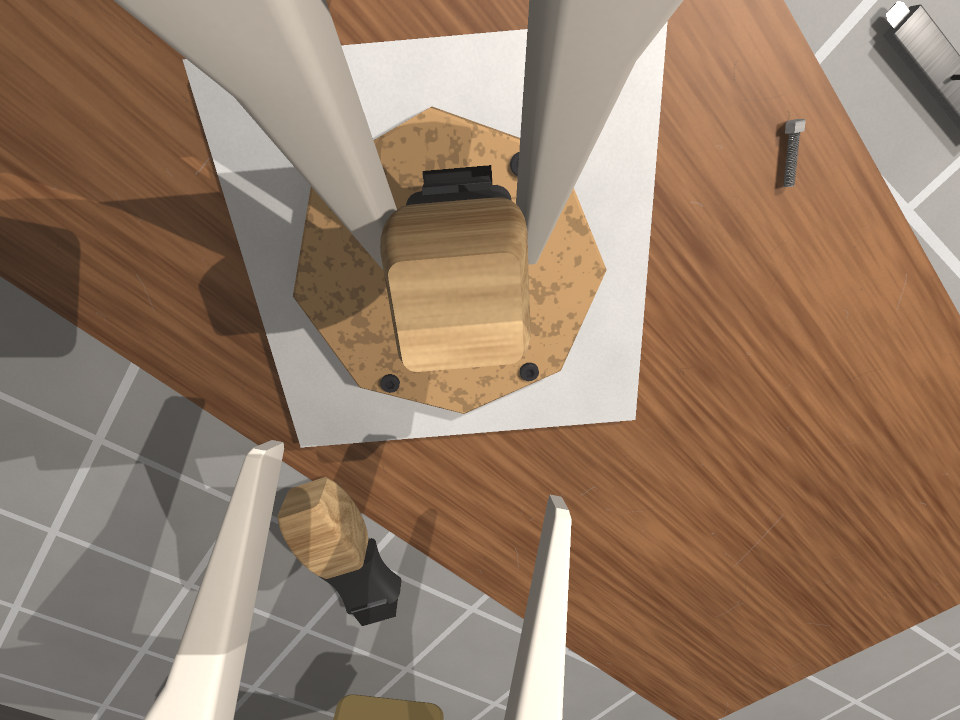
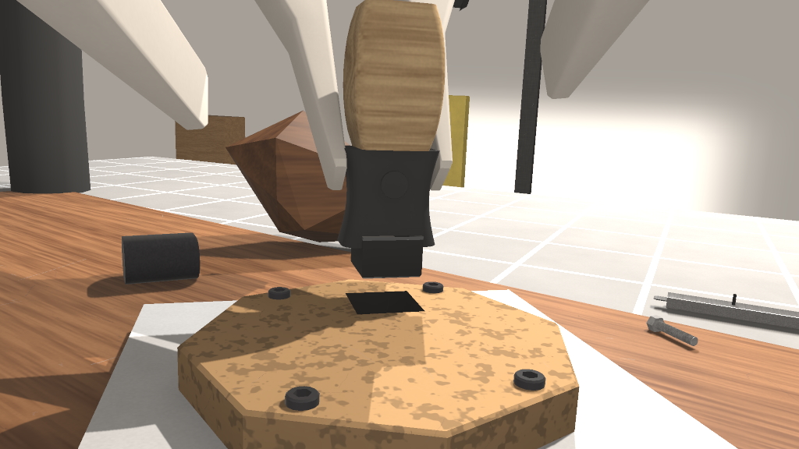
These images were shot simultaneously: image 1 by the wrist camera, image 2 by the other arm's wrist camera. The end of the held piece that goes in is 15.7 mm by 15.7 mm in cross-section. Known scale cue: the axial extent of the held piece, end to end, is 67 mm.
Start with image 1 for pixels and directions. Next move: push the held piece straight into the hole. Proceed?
Yes. It's lined up and straight, so push it straight in.
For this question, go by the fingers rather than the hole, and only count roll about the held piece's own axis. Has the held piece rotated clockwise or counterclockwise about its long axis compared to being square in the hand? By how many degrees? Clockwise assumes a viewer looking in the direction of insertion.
0°
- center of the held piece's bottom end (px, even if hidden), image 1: (460, 210)
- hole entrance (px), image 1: (460, 203)
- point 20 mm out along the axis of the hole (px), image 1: (459, 220)
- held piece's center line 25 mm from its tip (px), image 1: (459, 236)
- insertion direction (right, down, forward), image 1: [-0.03, -0.47, 0.88]
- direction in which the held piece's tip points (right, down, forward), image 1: [-0.03, -0.47, 0.88]
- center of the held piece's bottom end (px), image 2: (384, 270)
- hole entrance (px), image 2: (383, 301)
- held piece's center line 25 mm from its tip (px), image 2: (388, 176)
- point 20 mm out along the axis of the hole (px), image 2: (386, 229)
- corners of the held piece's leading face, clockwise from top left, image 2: (352, 263), (404, 262), (419, 276), (363, 278)
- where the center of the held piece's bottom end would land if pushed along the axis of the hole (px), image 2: (383, 301)
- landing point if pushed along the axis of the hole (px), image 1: (460, 203)
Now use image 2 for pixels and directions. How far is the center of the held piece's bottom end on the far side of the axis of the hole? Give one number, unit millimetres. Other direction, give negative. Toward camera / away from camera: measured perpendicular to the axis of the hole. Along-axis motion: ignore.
0
